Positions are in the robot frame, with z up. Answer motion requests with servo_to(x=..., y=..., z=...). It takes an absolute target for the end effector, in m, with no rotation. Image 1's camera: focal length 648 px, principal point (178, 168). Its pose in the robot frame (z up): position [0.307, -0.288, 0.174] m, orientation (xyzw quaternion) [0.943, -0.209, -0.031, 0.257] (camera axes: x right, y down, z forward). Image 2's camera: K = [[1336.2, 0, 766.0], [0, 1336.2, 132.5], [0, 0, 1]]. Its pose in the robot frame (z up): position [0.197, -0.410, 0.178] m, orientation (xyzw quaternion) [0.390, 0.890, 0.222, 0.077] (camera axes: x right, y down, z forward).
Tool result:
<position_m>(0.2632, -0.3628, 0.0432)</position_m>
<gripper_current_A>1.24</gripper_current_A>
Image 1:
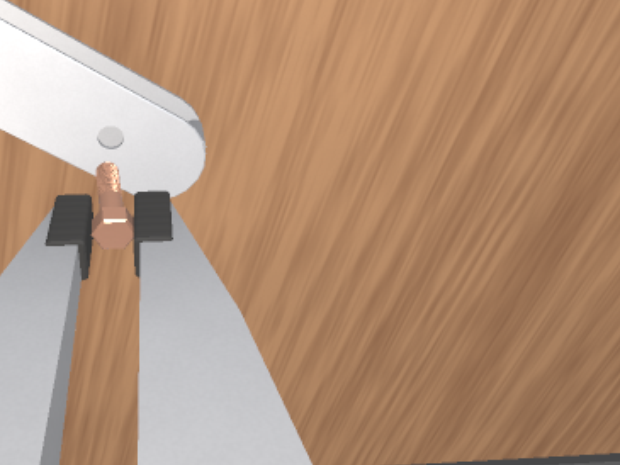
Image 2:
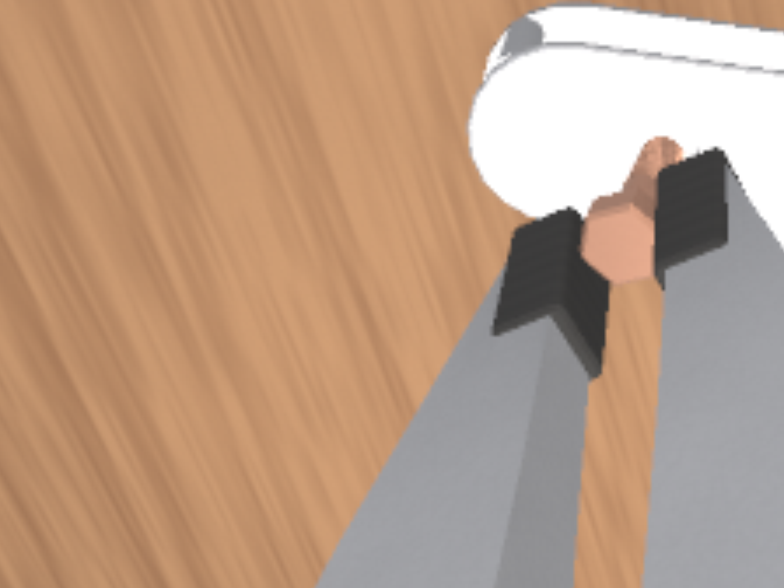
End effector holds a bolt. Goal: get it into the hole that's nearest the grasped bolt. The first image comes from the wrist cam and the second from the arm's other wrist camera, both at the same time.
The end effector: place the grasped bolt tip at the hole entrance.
servo_to(x=0.2656, y=-0.3592, z=0.0329)
